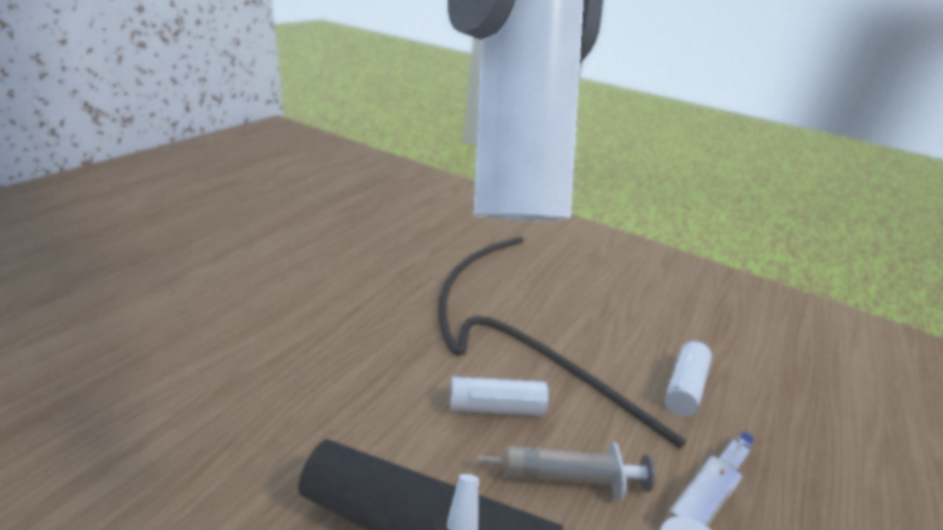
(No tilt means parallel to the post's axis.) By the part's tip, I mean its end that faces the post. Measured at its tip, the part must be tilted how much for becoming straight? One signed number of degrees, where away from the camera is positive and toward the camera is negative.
-5.0°
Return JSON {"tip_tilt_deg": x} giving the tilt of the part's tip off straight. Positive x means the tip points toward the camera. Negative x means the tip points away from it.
{"tip_tilt_deg": -5.0}
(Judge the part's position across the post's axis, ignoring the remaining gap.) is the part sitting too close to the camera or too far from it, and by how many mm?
too close to the camera, 5.8 mm
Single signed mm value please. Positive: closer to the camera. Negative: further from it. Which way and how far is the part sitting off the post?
5.8
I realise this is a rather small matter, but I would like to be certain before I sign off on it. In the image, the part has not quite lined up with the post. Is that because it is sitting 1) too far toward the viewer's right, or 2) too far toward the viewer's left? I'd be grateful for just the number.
1
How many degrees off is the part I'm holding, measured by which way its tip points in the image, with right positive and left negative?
4.8°
